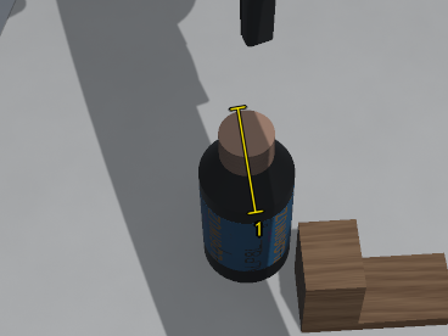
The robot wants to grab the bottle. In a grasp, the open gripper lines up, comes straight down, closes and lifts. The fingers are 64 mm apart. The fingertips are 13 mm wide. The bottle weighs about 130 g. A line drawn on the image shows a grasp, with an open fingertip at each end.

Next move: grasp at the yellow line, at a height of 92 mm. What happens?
It's held firmly, and lifts cleanly.
